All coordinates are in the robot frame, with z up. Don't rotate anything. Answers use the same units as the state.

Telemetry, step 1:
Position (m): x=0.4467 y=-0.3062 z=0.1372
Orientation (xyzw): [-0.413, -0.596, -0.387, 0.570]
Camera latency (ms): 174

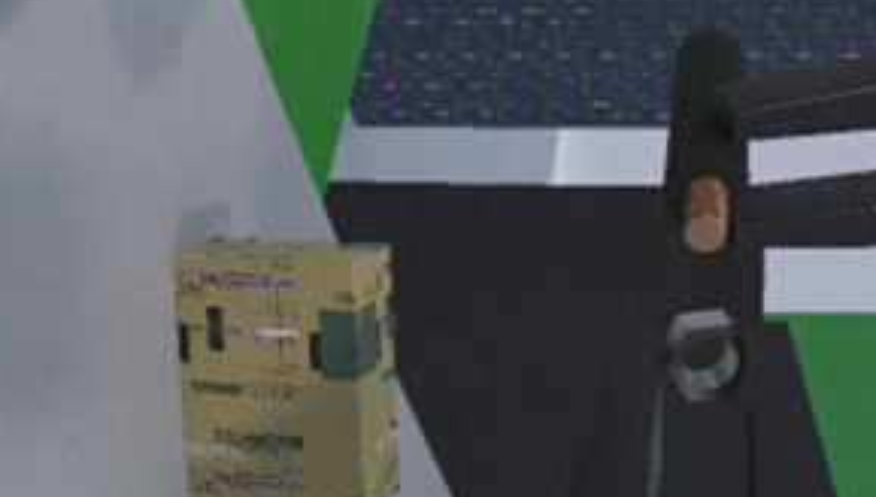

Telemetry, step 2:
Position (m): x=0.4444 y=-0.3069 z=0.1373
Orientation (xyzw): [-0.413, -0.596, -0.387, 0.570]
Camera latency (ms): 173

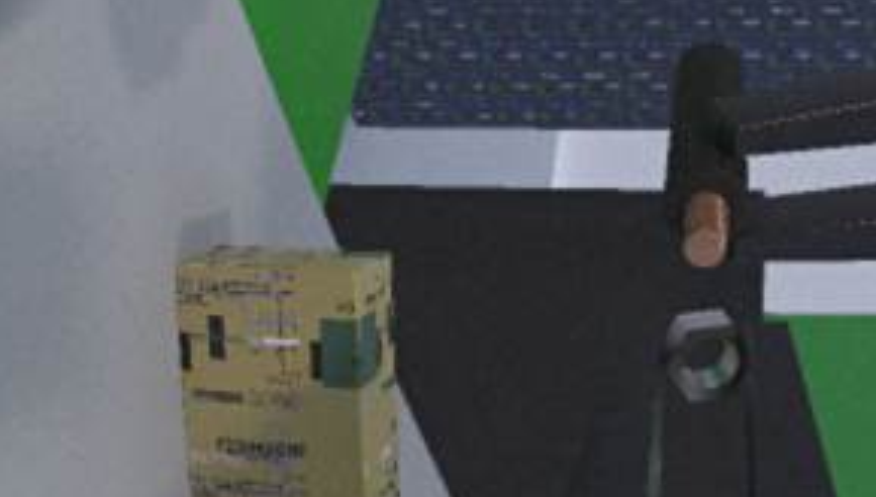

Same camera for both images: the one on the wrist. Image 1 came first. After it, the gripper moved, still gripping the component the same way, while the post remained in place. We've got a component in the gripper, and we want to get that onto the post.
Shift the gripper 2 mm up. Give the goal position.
x=0.4444 y=-0.3069 z=0.1393
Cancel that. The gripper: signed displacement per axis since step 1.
x=-0.0023 y=-0.0007 z=0.0001
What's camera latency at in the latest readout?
173 ms
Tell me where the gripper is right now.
x=0.4444 y=-0.3069 z=0.1373
